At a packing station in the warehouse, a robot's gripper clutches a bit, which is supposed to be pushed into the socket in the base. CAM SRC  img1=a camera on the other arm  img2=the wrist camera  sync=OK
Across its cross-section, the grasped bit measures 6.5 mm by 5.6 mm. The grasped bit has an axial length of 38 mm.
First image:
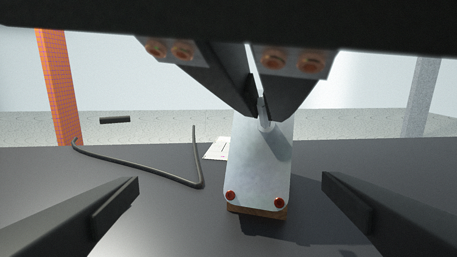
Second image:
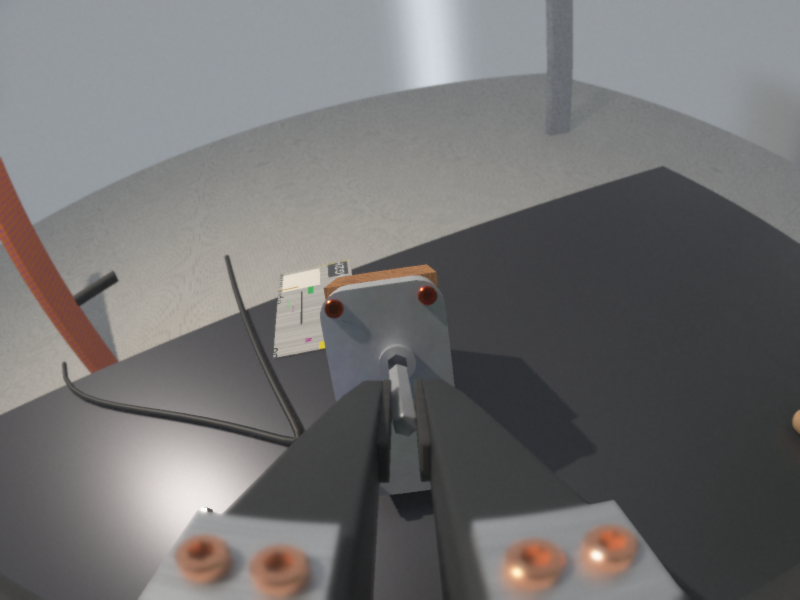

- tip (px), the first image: [265, 123]
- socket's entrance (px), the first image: [265, 123]
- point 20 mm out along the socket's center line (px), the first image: [263, 113]
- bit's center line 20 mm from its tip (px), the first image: [263, 113]
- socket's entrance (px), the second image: [397, 364]
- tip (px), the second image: [398, 372]
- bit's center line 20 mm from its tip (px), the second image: [401, 397]
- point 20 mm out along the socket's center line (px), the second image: [398, 386]
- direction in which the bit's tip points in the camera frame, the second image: [-0.05, -0.16, 0.99]
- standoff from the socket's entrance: 4.7 mm
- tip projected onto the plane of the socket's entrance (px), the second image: [398, 368]
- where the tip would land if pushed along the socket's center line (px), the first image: [265, 125]

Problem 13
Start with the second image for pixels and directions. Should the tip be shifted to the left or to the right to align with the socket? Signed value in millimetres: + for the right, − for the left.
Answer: -0.2

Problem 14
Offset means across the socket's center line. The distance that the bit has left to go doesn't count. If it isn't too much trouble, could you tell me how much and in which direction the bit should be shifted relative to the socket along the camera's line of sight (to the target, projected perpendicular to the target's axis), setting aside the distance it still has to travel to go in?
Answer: 1.4 mm toward the camera

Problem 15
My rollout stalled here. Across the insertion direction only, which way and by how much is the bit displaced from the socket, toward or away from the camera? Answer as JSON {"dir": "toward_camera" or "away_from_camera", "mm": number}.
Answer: {"dir": "away_from_camera", "mm": 1.4}
